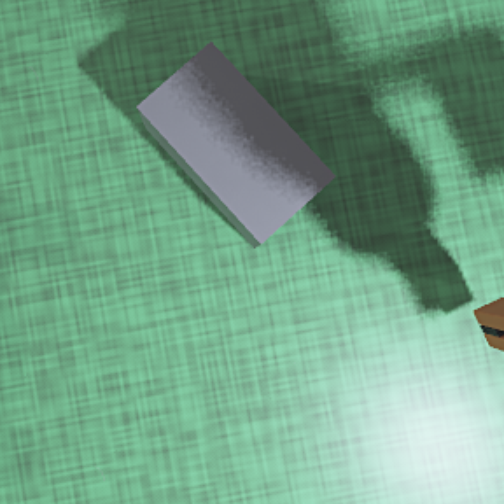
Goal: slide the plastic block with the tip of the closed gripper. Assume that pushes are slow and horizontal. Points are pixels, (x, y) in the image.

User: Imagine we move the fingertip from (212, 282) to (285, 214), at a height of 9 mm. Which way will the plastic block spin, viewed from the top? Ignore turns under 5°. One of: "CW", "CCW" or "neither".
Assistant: CCW
